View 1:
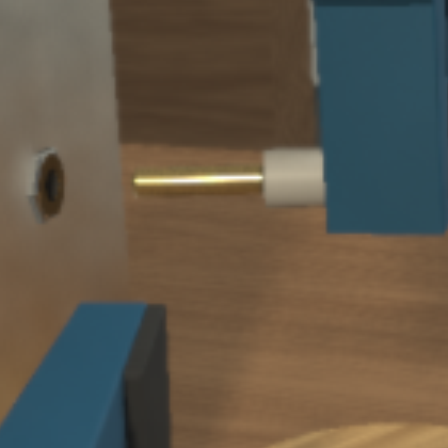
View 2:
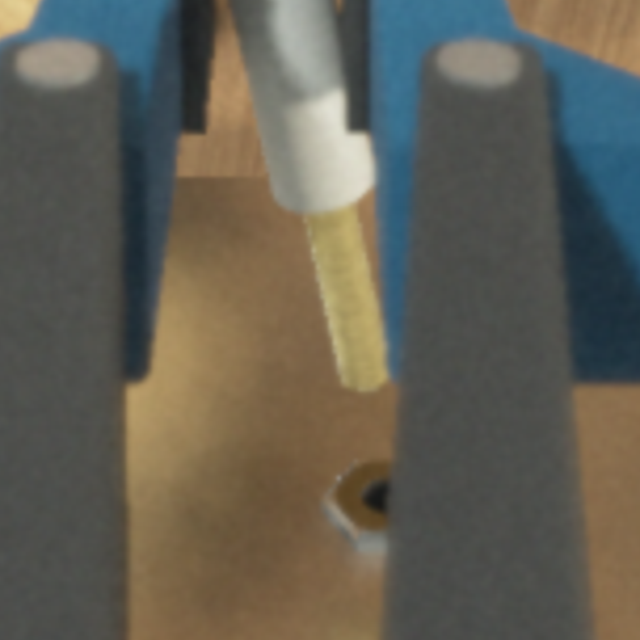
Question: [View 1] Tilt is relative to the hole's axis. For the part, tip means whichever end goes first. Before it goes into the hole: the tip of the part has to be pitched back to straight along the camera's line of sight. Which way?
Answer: Away from the lens
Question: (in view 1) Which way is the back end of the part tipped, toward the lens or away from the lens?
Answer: Away from the lens
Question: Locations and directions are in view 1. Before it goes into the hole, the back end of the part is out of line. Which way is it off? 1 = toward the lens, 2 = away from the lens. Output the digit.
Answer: 2
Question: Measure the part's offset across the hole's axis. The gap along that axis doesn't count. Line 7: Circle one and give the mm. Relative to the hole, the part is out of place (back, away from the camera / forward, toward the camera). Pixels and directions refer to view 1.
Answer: Back, away from the camera, 1.8 mm
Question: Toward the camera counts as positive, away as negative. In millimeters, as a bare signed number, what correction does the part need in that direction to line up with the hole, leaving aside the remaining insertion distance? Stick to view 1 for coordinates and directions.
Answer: 1.8
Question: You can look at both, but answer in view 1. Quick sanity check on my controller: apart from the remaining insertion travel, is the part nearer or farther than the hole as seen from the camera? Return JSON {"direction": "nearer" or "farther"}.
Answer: {"direction": "farther"}
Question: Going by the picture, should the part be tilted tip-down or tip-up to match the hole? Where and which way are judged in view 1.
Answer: tip-up
